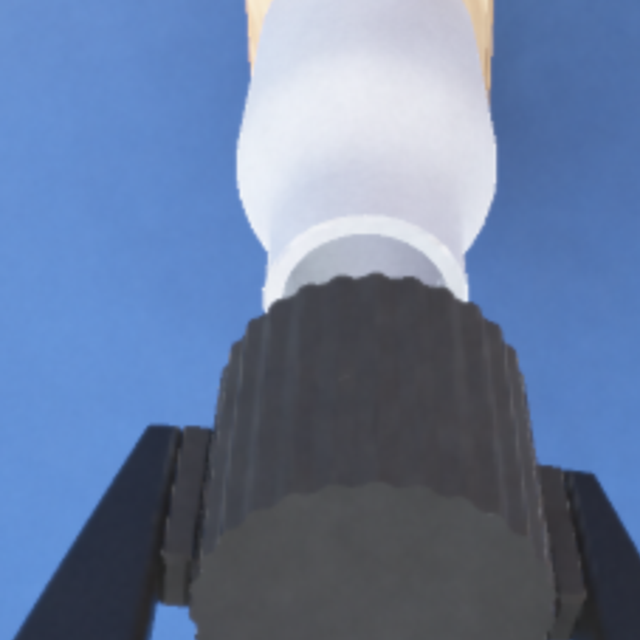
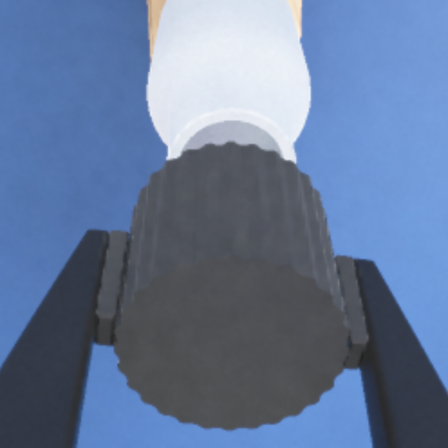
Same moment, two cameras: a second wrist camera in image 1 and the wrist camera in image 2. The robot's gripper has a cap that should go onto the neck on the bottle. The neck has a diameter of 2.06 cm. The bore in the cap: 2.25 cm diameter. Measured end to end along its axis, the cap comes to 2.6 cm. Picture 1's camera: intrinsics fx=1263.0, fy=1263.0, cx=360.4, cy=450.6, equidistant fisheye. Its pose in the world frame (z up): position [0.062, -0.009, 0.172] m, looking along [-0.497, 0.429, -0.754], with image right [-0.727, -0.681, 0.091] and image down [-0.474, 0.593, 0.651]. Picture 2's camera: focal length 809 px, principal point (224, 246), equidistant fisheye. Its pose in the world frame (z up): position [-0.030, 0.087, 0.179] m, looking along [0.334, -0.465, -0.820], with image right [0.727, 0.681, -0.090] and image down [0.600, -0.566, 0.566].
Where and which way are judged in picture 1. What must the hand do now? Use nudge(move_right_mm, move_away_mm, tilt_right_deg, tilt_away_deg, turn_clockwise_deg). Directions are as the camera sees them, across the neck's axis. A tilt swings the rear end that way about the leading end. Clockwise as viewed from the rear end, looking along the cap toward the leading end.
nudge(-0.6, 0.6, 0, 0, 0)
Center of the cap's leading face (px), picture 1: (372, 402)
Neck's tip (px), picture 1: (365, 305)
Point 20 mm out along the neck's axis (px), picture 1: (365, 434)
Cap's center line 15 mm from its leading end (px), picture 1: (372, 517)
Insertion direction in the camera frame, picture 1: [0.01, -0.65, 0.76]
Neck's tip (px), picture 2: (231, 168)
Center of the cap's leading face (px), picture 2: (229, 227)
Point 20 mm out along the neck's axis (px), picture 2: (234, 238)
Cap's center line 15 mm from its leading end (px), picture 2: (230, 292)
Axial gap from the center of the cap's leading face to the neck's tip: 16 mm
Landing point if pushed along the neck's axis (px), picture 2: (227, 171)
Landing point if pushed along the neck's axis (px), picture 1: (372, 300)
